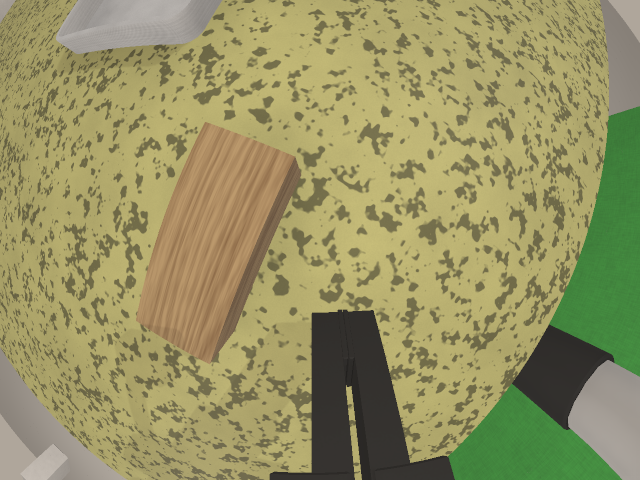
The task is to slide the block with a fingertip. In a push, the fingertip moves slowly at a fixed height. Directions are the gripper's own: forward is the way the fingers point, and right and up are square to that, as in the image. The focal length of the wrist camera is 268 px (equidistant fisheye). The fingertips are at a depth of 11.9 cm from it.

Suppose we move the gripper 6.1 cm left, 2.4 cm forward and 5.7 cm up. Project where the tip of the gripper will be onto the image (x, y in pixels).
(204, 193)

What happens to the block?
It slides, and turns counterclockwise by about 25° (seen from above).

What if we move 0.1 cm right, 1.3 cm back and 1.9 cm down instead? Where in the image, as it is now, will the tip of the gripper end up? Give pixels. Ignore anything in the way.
(343, 371)
